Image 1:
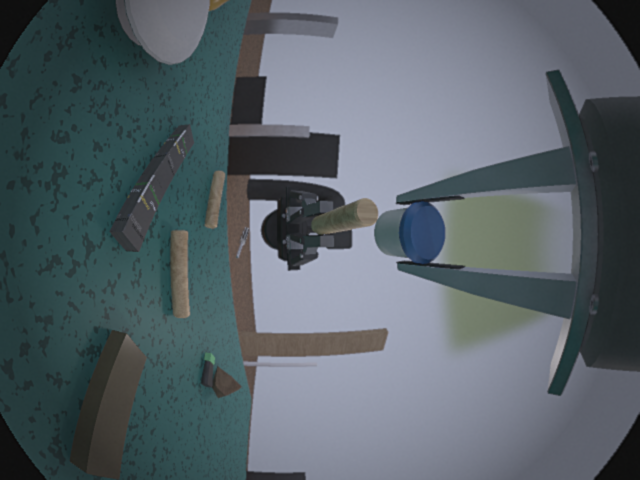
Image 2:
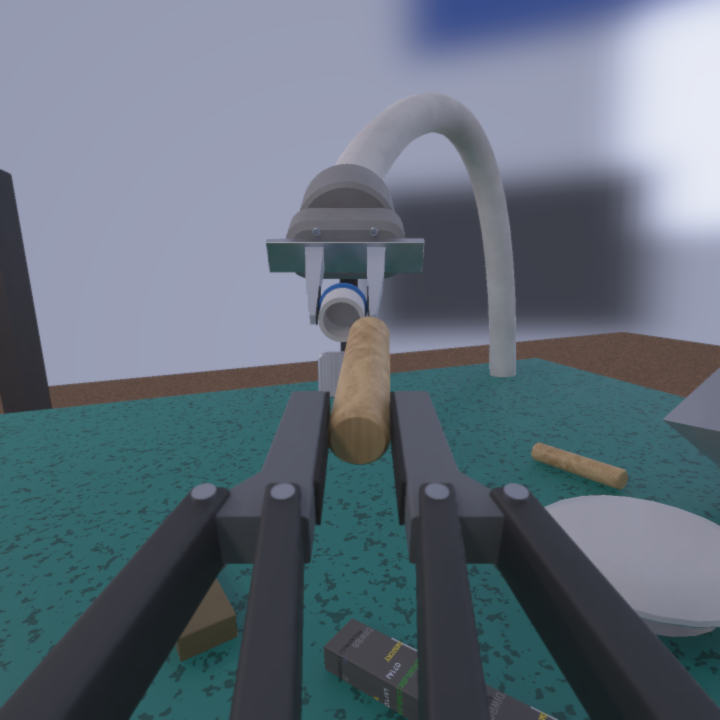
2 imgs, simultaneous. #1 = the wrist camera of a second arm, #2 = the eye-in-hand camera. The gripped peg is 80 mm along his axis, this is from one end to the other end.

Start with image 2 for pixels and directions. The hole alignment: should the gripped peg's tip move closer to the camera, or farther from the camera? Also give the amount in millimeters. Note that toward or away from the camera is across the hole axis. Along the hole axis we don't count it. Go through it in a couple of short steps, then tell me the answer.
Image 2: tip at (369, 335), hole at (341, 320)
Image 1: tip at (367, 211), hole at (392, 233)
Let g be the gap along the axis, d the offset away from image 2's camera, and s the offset to the right in image 2
s ≈ 12.4 mm
In image 2 it looks 4.7 mm out along the axis: 0.31 g + 0.95 d - 0.09 s = 4.7
In image 1 it looks 14.0 mm out along the axis: 0.62 g + 0.78 d + 0.02 s = 14.0
Solving: g = 24.6 mm, d = -1.9 mm
So: 1.9 mm farther

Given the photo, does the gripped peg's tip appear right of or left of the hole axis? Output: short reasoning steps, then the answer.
Tip at (369, 335), hole at (341, 320)
Gap along the axis ≈ 24.4 mm
Pushed straight in, it lands at (368, 317)
Its miss has a component of 26.7 px right
Scale that way ≈ 2.16 px/mm
Offset = 26.7 / 2.16 = 12.4 mm
So: Right

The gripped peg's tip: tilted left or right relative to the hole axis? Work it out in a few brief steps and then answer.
Tip at (369, 335)
50 mm back along its center line: (363, 388)
If it were straight, that would be at (372, 388)
The difference has a component of 8.6 px left
At about 3.14 px/mm, that's 8.6 / 3.14 = 2.7 mm
Its rear end leans asin(2.7 / 50) = 3° that way, so its tip points right
So: Right

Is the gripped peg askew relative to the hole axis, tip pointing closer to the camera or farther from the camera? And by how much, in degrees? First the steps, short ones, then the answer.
If it were straight, the gripped peg would be seen about 20° from end-on
It's seen about 20° from end-on
Its rear end leans 20 - 20 = 0°
So: 0 deg

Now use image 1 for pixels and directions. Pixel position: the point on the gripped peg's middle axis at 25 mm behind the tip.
(348, 217)

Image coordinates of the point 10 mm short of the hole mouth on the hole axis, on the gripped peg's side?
(380, 233)

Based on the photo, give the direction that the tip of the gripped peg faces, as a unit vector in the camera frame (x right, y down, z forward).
[0.34, -0.04, -0.94]

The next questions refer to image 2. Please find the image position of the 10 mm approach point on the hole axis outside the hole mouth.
(340, 327)

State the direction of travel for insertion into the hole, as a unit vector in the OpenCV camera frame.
[0.00, -0.39, 0.92]

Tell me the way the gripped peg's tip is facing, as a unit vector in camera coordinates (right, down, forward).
[0.05, -0.39, 0.92]

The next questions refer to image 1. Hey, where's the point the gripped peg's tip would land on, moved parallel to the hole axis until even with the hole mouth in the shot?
(394, 207)
